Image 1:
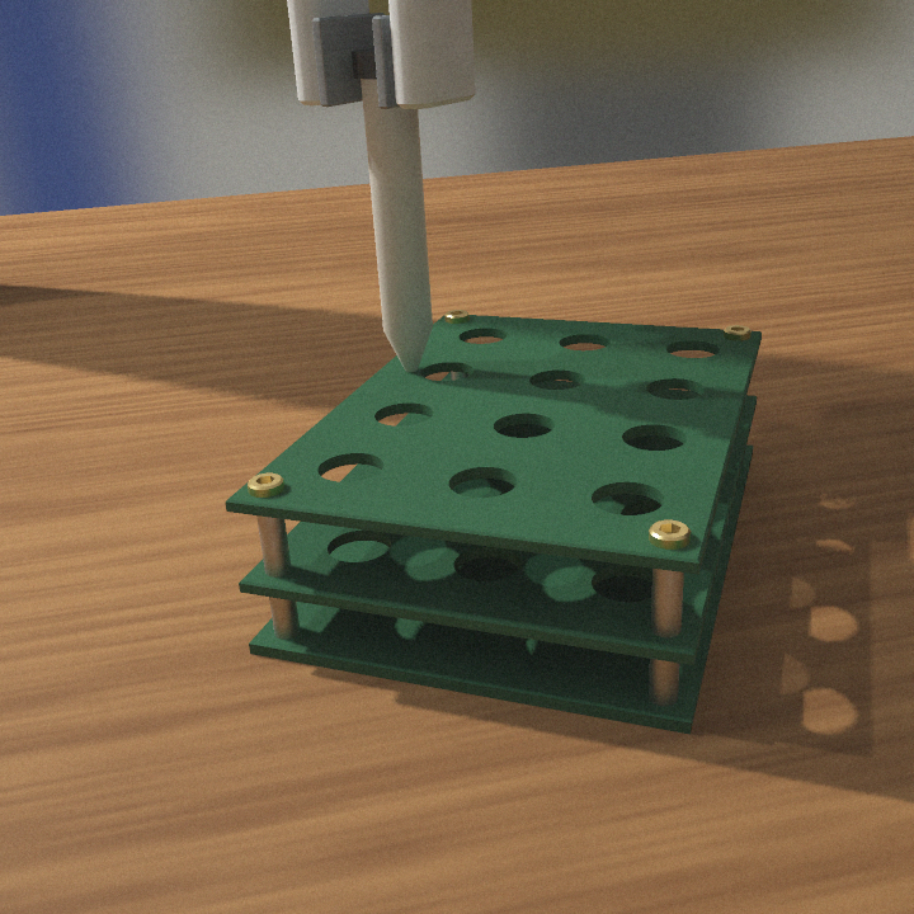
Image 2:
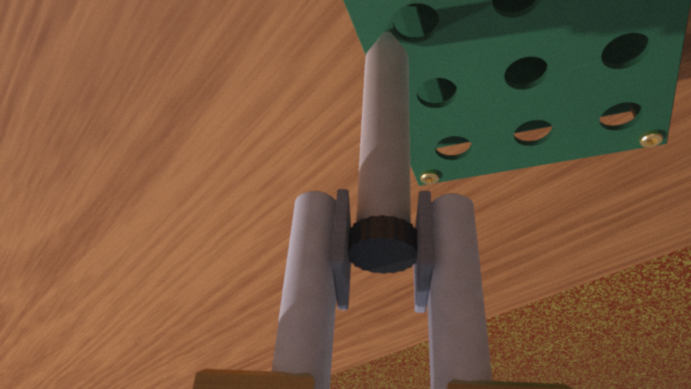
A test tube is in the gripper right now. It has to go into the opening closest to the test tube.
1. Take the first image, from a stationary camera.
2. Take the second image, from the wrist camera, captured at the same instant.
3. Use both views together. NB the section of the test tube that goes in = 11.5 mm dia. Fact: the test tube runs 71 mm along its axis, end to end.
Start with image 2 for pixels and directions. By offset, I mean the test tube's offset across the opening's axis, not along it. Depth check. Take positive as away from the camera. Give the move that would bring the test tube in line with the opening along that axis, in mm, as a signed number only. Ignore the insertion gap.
-3.5
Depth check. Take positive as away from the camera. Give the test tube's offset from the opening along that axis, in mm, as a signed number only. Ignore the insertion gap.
+3.5
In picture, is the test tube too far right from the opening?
No
